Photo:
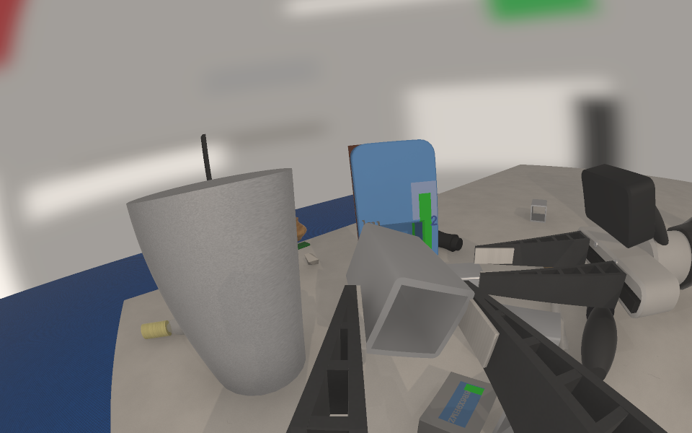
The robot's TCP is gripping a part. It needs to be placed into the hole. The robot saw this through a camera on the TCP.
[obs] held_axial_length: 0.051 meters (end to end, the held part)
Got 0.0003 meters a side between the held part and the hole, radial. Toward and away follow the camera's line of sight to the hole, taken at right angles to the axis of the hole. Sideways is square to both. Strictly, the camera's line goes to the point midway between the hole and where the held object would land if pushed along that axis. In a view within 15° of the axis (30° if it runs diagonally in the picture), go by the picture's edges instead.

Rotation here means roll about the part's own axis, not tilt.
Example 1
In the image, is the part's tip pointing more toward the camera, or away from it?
Away

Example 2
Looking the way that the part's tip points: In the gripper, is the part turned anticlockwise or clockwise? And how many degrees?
Clockwise, 18 deg
